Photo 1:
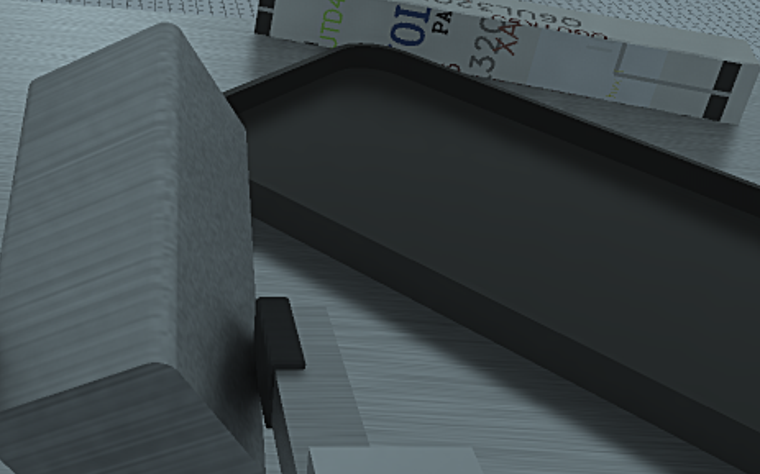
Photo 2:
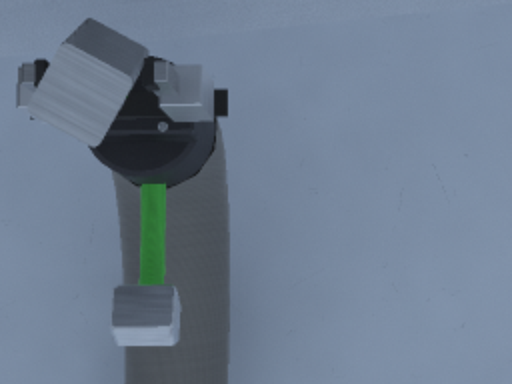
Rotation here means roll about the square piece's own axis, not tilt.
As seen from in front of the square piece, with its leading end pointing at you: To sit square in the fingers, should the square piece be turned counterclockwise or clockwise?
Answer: counterclockwise

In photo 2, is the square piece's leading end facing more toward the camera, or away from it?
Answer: toward
